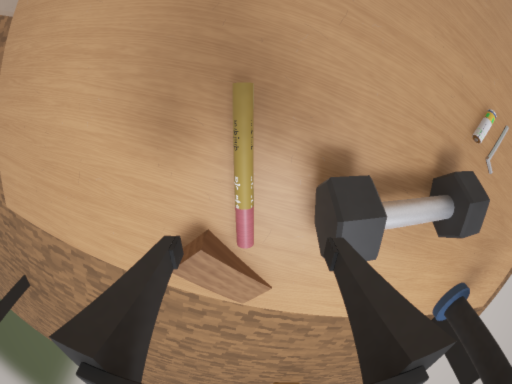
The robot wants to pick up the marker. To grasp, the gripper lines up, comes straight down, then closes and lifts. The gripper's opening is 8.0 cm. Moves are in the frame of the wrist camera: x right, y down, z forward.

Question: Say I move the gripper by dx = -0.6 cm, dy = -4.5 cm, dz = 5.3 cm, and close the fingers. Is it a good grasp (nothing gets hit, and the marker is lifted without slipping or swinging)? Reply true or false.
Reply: false

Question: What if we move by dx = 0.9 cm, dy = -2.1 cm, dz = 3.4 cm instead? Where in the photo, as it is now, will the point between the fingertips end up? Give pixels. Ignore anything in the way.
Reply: (266, 205)

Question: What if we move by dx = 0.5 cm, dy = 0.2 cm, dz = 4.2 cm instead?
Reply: (260, 236)

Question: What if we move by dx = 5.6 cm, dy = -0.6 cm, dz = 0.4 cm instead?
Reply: (349, 233)

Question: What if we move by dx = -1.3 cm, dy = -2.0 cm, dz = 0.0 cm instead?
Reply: (229, 211)

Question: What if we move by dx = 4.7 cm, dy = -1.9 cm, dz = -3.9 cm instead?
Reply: (371, 220)

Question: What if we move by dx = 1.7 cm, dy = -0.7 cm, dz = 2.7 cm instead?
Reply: (280, 227)

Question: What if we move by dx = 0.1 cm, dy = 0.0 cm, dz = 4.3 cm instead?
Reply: (255, 233)

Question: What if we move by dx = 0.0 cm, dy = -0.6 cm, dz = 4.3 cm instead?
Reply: (254, 225)
